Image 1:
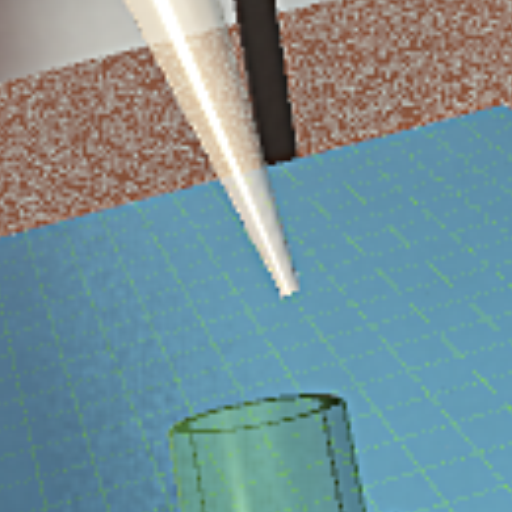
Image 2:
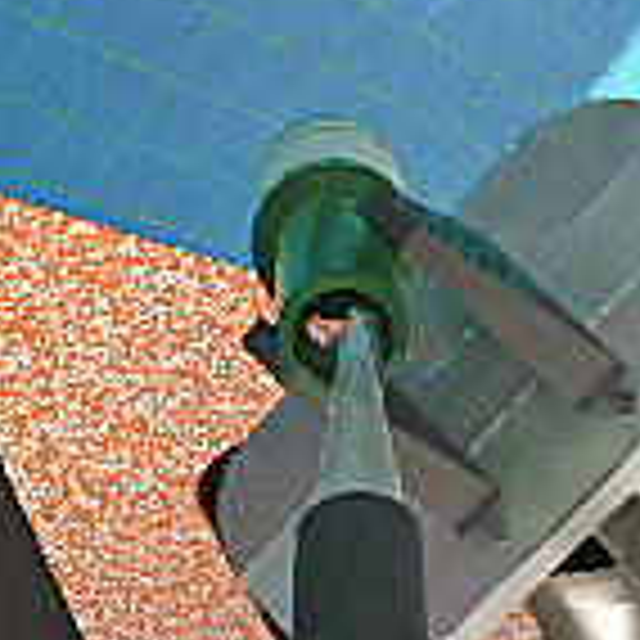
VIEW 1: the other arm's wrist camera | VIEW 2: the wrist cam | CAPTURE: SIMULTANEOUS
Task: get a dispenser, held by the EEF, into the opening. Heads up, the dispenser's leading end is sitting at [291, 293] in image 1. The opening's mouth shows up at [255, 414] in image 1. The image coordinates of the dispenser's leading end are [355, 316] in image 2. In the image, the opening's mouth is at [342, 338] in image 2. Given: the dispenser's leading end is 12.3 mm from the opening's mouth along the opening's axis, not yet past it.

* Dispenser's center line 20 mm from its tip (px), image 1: [217, 107]
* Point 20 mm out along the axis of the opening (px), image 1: [221, 216]
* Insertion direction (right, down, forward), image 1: [0.16, 0.97, -0.15]
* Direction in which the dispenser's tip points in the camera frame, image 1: [0.37, 0.93, 0.02]
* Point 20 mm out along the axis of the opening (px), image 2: [348, 400]
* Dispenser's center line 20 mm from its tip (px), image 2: [356, 427]
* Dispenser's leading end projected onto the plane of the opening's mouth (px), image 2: [350, 282]
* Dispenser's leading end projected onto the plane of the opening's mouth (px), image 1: [313, 411]
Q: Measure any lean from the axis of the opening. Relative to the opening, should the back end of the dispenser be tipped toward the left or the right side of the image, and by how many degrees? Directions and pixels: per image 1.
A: Toward the right side, 12 degrees
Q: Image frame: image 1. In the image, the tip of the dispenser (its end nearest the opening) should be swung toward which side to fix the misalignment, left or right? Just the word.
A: left
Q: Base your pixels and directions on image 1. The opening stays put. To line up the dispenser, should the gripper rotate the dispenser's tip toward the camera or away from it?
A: Rotate the tip 11° toward the camera.
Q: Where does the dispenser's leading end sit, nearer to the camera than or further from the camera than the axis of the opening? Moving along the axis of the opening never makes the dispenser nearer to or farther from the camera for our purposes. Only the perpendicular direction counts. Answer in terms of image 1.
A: Further
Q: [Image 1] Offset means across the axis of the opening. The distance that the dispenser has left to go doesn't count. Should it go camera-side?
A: Yes.
